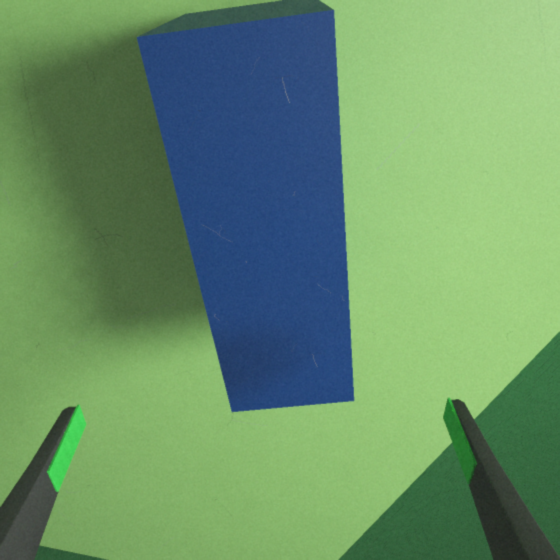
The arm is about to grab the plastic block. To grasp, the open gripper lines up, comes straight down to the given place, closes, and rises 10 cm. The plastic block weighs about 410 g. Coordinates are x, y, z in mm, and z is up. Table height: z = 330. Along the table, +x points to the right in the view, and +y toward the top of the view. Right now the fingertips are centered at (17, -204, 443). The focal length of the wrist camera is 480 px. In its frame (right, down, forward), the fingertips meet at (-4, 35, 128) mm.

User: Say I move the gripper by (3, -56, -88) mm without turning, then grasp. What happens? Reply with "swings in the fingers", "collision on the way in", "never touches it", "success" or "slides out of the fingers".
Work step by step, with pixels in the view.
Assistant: Open fingertips: (175, 353) and (374, 349)
Their height above the table: 25 mm
Way in: clear.
Between the pads: nothing. They close 8 mm to the side of it.
Answer: never touches it

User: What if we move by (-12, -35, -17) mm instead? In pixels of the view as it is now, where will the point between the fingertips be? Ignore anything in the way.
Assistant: (229, 444)

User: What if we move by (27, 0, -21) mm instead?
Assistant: (355, 356)

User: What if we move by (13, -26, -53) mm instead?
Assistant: (300, 351)

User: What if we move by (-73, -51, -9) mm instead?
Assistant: (51, 497)

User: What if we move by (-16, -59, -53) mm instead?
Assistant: (230, 411)

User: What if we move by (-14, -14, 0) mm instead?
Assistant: (213, 445)
